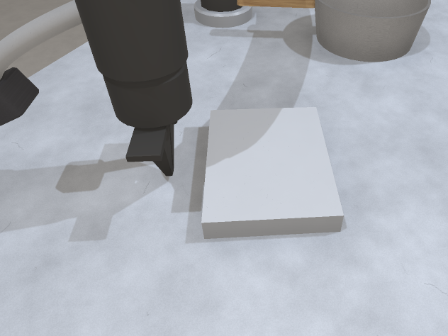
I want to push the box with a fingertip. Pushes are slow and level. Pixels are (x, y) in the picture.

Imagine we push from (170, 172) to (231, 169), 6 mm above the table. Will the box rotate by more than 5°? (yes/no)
no
